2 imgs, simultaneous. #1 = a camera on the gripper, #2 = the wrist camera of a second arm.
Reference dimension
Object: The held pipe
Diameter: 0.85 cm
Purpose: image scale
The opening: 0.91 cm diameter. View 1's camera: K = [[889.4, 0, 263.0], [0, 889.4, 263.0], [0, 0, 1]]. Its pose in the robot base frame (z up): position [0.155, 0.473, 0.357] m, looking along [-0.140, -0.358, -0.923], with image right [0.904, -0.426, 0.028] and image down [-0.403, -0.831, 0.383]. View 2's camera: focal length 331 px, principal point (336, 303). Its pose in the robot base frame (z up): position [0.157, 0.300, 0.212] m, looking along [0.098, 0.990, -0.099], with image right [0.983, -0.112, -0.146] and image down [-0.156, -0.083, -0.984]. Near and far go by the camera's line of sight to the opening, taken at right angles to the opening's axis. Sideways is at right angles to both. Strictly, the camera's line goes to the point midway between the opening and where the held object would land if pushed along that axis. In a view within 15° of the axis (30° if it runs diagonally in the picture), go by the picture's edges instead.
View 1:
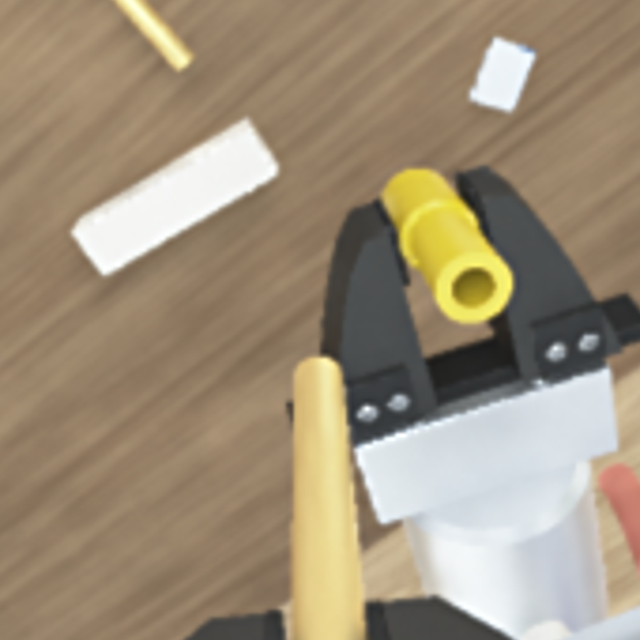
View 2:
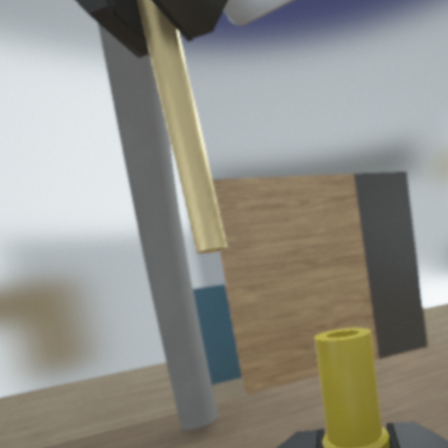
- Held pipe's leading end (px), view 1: (318, 378)
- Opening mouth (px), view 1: (473, 287)
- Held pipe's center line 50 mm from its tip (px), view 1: (327, 584)
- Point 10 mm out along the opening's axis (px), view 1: (487, 308)
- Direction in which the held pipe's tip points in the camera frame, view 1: [0.03, -0.38, 0.93]
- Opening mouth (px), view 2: (342, 333)
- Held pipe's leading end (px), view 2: (212, 250)
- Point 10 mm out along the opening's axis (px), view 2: (338, 297)
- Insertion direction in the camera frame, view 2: [0.12, 0.99, 0.09]
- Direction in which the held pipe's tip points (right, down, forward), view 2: [0.20, 0.98, 0.07]
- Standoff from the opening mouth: 26.9 mm
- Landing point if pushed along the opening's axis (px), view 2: (226, 343)
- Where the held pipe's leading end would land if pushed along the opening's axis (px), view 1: (304, 312)
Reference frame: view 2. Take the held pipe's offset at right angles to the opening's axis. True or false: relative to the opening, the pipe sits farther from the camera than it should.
True
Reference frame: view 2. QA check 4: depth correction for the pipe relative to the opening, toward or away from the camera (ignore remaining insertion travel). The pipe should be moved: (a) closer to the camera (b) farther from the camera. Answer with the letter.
a
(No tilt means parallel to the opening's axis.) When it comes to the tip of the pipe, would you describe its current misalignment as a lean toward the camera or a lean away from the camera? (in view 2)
Toward
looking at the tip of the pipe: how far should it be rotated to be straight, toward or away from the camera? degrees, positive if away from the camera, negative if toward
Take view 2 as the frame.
+2°
